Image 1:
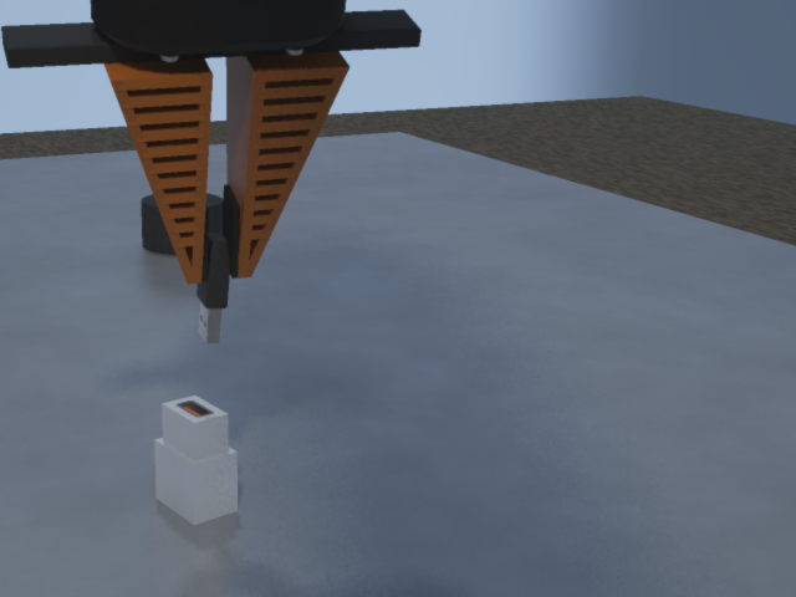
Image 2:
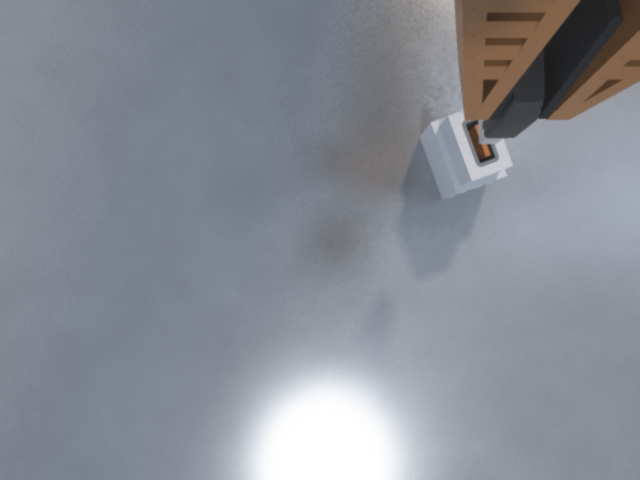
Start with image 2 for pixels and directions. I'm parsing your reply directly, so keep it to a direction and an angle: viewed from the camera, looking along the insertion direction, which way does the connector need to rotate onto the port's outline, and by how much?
counterclockwise 19.7°
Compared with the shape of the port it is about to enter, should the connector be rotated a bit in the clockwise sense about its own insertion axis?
No
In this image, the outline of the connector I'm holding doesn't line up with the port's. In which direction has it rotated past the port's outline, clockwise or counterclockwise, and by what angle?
Clockwise, 19.7°.
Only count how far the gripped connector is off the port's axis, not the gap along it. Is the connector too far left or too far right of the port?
left
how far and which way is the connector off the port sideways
5 mm left
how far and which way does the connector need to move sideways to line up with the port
5 mm right
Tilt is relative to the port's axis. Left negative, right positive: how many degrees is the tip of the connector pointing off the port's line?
4.5°
